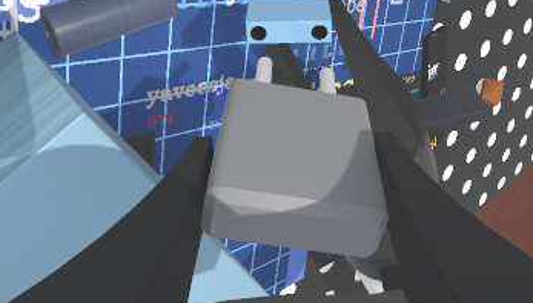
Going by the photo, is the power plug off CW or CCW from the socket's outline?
It's off 12° CW.
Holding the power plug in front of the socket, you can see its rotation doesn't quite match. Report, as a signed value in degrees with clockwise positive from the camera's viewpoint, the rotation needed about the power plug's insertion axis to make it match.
-12 degrees
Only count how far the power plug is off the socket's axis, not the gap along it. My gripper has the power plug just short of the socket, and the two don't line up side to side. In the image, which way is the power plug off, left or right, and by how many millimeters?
Right, 2.0 mm
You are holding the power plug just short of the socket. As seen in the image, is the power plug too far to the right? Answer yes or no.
Yes
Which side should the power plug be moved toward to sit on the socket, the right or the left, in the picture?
left
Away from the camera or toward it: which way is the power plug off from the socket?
away
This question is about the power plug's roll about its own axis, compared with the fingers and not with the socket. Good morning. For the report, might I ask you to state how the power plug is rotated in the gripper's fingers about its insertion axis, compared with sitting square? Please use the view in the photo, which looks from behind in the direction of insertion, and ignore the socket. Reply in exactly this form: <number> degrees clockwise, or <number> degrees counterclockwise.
12 degrees clockwise
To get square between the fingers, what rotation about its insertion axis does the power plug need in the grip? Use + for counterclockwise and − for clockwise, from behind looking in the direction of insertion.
12°
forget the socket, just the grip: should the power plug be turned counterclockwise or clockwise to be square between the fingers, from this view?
counterclockwise
